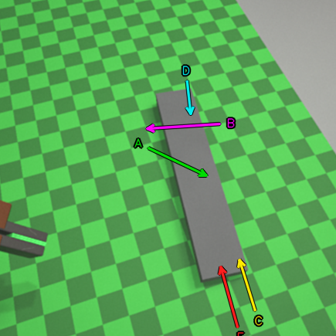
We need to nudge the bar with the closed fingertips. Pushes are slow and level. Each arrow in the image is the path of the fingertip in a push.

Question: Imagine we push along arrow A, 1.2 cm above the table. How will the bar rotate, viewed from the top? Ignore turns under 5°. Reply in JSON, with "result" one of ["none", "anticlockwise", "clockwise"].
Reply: {"result": "clockwise"}
